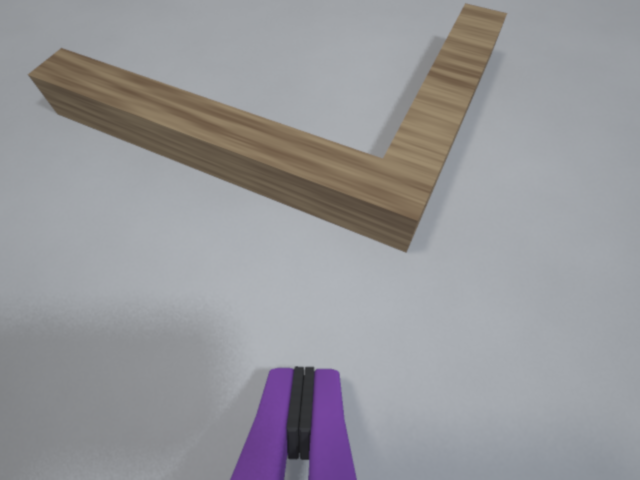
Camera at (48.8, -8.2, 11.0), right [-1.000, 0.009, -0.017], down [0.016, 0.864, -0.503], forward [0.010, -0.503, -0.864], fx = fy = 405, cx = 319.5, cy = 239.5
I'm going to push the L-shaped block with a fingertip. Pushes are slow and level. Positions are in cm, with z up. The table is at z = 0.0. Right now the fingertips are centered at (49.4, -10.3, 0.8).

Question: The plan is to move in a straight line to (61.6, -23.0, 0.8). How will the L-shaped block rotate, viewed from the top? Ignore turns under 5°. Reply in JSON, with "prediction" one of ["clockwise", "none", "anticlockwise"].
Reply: {"prediction": "none"}

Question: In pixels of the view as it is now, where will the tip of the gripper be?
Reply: (6, 55)

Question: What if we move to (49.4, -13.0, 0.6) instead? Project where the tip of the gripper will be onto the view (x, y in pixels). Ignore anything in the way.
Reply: (306, 278)
